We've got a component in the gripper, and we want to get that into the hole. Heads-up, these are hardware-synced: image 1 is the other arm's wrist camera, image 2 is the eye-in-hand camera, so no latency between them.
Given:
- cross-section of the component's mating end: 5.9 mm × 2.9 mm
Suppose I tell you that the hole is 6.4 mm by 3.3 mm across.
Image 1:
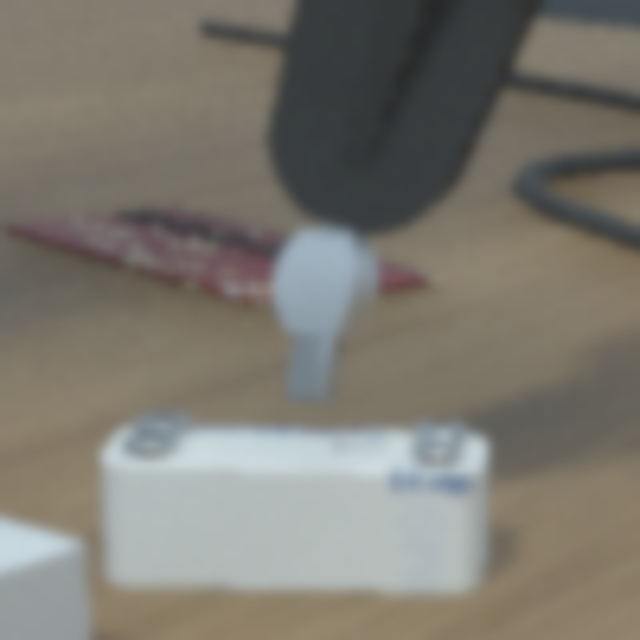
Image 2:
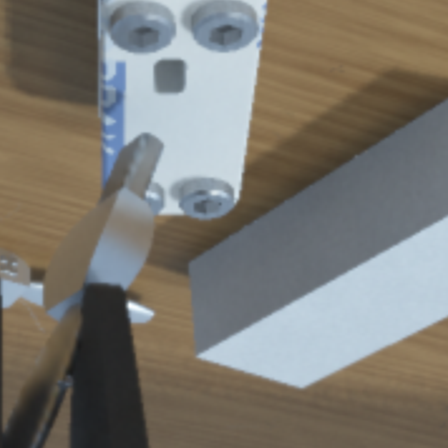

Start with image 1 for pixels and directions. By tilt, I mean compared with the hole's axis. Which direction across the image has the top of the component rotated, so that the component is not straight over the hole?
Right
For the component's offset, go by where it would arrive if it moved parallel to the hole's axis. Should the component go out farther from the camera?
No
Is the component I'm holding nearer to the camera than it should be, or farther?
It's farther than it should be.
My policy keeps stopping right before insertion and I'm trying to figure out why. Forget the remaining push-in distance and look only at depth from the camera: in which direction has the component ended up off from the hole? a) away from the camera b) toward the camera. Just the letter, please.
a
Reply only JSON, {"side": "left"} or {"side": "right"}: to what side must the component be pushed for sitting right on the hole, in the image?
{"side": "right"}
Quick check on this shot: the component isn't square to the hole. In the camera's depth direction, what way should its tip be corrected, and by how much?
Away from the camera, 20°
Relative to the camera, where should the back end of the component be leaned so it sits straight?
Toward the camera
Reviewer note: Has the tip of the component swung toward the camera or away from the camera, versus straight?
The tip has swung 20° toward the camera.
